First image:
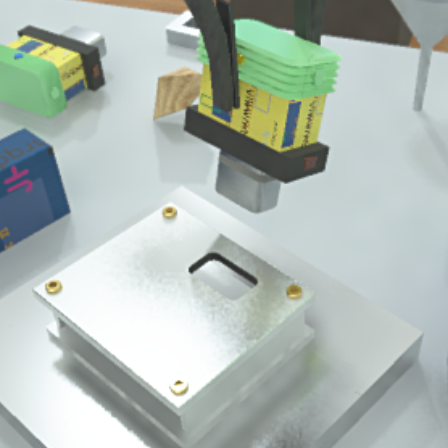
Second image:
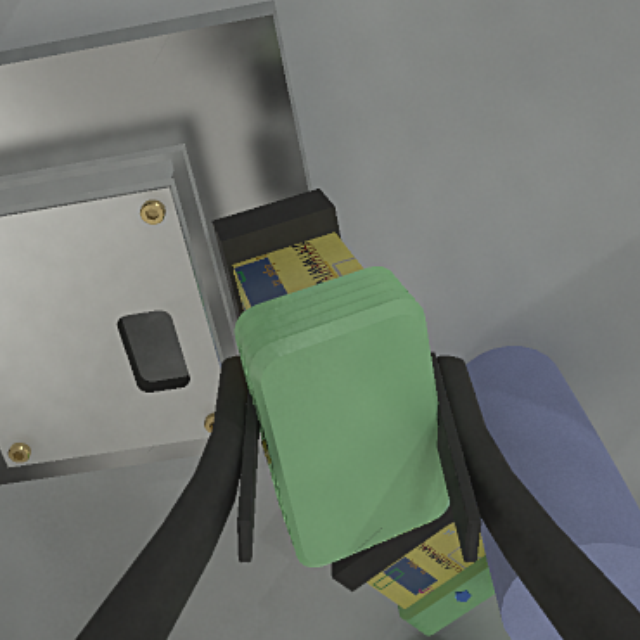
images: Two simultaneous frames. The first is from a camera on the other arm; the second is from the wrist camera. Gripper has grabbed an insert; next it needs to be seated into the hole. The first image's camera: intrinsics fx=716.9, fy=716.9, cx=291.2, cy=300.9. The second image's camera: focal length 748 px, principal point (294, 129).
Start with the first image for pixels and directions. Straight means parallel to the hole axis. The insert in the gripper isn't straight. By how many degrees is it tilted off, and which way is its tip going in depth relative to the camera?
13°, tip toward the camera

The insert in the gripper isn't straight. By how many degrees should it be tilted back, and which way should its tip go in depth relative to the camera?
13°, tip away from the camera

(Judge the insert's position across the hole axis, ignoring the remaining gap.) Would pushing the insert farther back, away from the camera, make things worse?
Yes

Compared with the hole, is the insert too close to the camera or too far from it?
Too far

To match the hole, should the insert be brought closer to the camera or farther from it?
Closer

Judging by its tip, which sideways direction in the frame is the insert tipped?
Left

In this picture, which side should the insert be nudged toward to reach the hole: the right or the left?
It should be nudged toward the left.

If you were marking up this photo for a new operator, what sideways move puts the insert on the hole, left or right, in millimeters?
Left, 10.3 mm

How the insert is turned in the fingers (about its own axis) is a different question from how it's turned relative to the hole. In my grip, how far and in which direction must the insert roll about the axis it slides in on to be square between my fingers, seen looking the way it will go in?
11° clockwise

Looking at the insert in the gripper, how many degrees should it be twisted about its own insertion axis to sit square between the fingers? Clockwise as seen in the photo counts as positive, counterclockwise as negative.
11°

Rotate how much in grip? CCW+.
-11°
